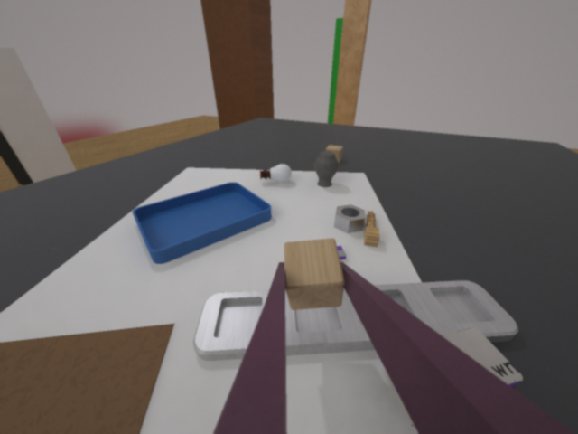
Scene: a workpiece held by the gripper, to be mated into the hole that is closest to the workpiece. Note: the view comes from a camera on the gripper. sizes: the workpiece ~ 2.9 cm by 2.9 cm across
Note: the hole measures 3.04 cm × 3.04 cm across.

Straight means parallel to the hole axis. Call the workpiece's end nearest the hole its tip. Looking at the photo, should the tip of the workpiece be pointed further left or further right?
It should be pointed further left.

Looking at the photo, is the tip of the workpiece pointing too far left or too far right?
It's pointing too far right.

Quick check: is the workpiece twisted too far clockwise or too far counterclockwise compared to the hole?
clockwise

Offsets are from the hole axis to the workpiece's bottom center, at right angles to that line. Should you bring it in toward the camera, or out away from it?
Out away from it

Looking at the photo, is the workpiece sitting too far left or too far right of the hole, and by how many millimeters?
Too far left, 3.1 mm

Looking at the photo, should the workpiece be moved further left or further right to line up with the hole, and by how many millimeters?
Further right, 3.1 mm

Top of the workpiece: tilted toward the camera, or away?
Toward

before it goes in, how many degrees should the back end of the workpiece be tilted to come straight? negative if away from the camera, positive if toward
-14°
